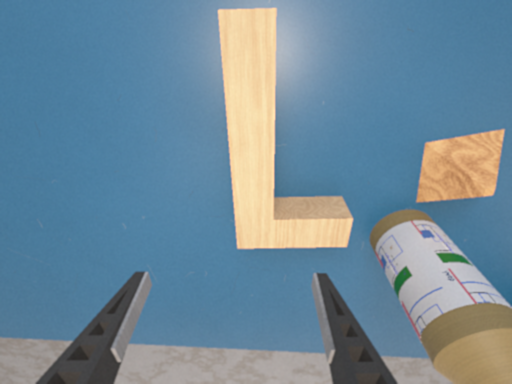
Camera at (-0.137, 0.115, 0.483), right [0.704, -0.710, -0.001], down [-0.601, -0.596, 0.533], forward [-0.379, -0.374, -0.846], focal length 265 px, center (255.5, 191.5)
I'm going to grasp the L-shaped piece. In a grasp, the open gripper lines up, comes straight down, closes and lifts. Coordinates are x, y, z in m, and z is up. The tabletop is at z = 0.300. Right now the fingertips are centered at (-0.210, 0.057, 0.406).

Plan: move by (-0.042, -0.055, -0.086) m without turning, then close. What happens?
The fingers miss it, and close on air.

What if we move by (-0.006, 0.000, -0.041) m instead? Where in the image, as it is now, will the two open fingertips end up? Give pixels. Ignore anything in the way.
(169, 224) and (291, 225)

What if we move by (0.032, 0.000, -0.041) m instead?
(210, 185) and (345, 186)
